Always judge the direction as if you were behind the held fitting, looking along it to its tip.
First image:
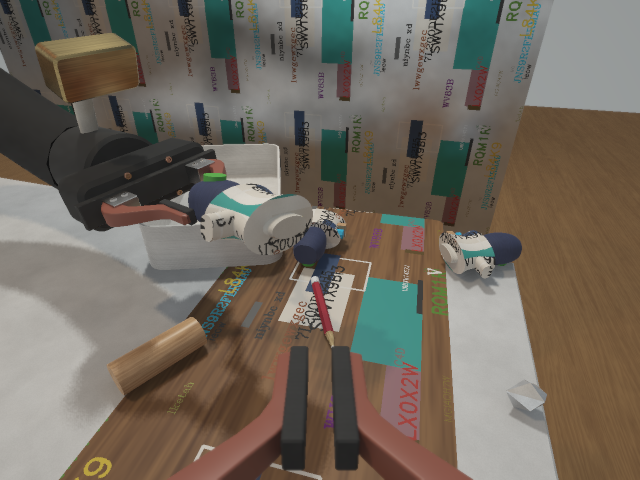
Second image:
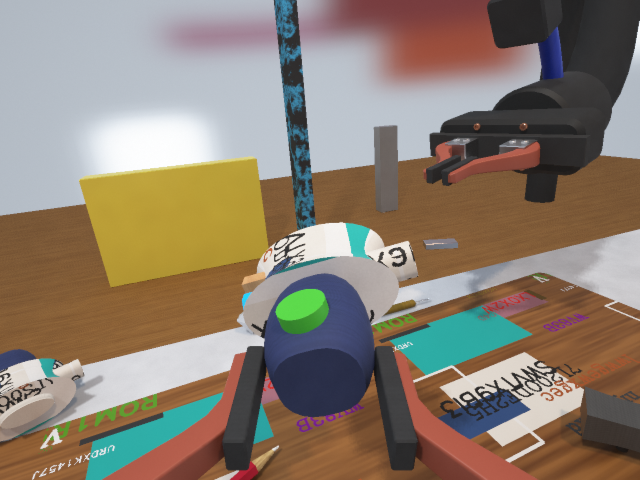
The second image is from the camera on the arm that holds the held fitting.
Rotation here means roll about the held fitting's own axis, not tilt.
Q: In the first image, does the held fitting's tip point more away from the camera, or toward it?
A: toward
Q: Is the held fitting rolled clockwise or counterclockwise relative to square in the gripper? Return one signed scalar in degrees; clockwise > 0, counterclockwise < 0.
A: -17.5
